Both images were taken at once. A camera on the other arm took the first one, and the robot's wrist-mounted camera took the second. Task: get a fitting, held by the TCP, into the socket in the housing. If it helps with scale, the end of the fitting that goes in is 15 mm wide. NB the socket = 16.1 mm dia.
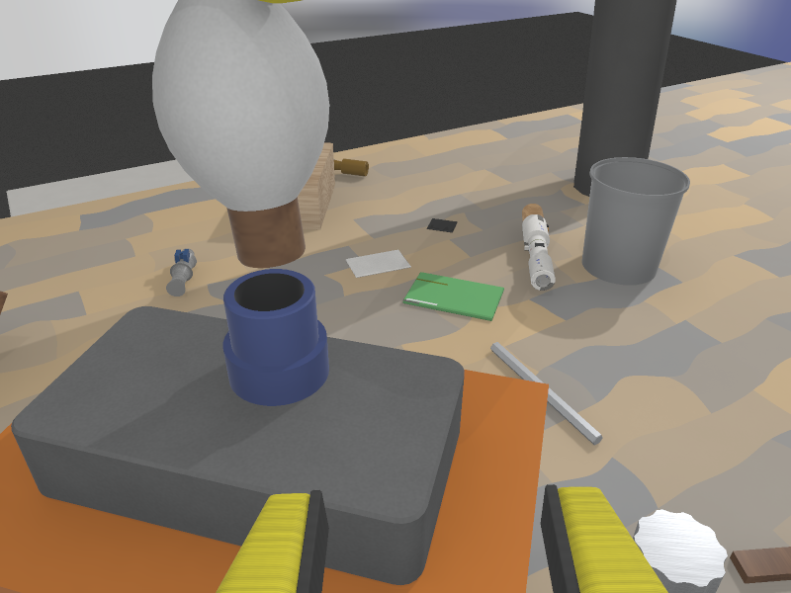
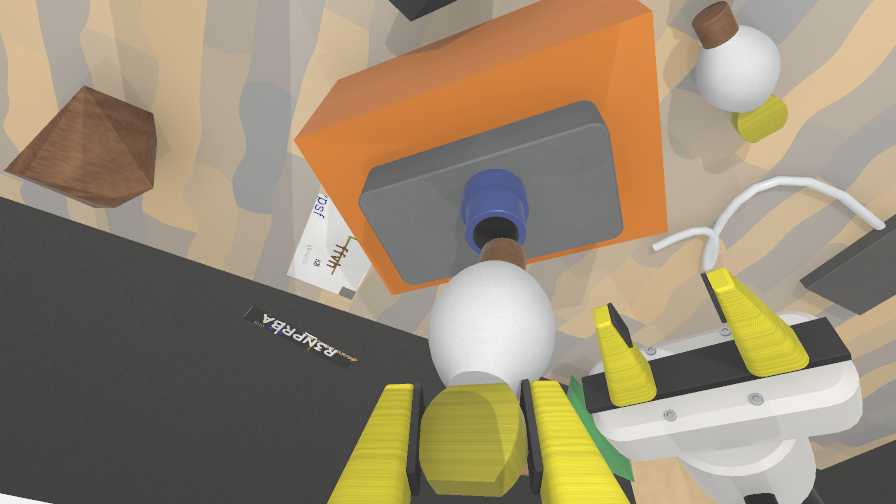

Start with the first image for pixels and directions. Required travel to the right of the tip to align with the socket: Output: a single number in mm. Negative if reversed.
-1.6
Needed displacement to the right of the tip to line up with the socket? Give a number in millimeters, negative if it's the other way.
-1.6
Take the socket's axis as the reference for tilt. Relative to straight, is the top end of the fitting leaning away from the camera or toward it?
It leans 8 degrees away from the camera.
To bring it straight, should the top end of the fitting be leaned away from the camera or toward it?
Lean it 8 degrees toward the camera.
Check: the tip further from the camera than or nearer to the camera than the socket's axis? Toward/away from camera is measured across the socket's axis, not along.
Nearer
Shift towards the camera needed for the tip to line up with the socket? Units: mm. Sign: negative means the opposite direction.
-1.7
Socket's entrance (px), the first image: (269, 291)
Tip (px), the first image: (272, 254)
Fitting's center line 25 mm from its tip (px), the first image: (251, 142)
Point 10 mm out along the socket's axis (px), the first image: (264, 254)
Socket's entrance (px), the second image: (495, 235)
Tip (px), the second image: (503, 255)
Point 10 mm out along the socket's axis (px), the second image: (496, 254)
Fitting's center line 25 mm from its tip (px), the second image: (494, 308)
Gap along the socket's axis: 10.6 mm
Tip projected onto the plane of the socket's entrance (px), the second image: (502, 235)
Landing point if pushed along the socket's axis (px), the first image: (277, 294)
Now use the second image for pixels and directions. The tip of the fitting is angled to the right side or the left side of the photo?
It is angled to the right side.
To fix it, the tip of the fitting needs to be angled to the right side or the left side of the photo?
It needs to be angled to the left side.
